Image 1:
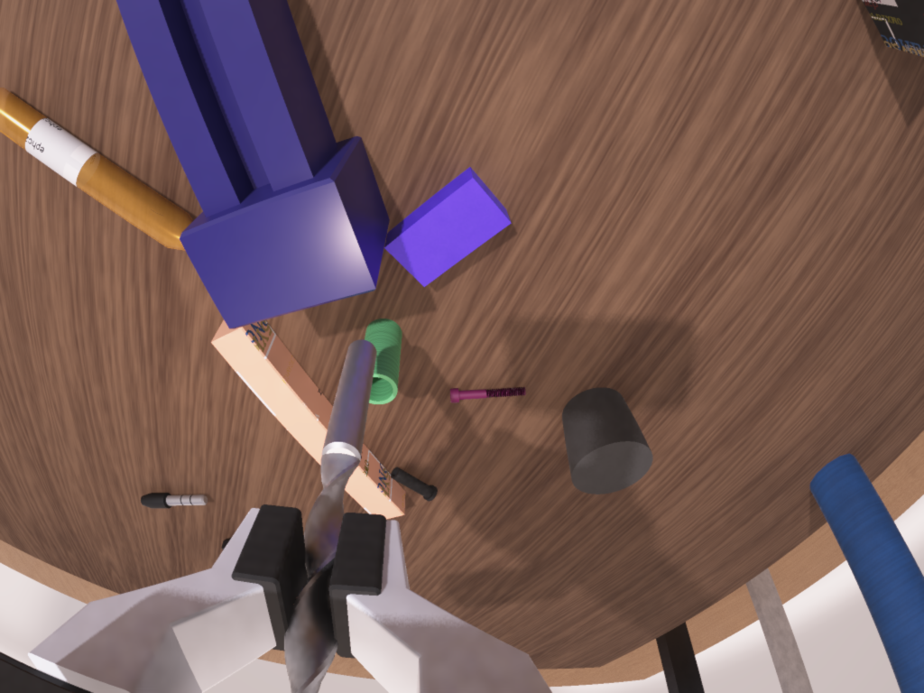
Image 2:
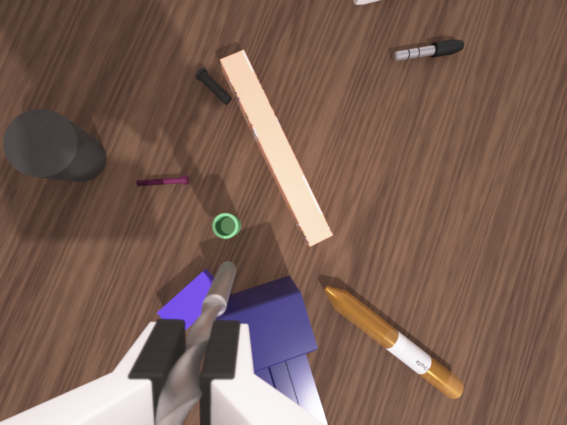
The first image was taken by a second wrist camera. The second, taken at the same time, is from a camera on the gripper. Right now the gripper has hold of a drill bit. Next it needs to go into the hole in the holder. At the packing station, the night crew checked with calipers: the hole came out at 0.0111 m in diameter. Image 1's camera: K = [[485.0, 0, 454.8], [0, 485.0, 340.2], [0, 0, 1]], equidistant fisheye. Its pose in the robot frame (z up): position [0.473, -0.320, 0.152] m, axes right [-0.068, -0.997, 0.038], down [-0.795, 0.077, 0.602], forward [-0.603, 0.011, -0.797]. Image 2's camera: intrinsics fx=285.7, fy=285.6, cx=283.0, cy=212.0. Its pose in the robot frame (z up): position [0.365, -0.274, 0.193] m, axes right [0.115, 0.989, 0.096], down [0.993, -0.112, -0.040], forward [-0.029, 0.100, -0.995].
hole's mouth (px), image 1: (376, 389)
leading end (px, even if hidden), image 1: (362, 351)
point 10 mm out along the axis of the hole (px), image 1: (374, 410)
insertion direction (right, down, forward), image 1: [-0.04, -0.60, 0.80]
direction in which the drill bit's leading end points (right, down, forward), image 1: [-0.06, -0.49, 0.87]
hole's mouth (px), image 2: (225, 225)
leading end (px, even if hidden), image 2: (227, 268)
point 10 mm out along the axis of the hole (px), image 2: (223, 226)
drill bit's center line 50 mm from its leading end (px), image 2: (212, 310)
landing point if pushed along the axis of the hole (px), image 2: (229, 266)
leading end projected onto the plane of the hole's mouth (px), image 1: (365, 335)
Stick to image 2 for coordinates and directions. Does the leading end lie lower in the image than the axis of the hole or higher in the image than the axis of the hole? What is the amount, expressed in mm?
lower, 22.5 mm
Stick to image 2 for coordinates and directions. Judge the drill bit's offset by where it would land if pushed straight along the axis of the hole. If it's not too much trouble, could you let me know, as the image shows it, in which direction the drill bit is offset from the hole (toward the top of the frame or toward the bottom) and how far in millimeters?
Toward the bottom of the frame, 22.5 mm
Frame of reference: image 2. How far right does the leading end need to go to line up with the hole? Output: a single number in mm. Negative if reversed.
-2.3
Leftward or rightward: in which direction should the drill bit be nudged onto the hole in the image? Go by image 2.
Leftward
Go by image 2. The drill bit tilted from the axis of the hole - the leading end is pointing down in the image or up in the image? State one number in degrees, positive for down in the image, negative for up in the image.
-8.0
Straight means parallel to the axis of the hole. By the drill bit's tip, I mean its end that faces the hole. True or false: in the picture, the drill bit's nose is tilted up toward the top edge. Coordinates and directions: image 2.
True
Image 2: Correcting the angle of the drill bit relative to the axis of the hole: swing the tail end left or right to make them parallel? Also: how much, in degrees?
right, 0.7°
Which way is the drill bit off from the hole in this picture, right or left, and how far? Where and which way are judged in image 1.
Left, 6.2 mm
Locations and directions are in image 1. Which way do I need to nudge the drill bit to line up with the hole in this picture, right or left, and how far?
Right, 6.2 mm
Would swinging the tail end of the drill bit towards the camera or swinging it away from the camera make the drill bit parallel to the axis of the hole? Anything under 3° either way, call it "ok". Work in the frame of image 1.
away
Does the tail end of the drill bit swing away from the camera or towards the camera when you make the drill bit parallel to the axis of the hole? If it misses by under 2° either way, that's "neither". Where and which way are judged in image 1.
away
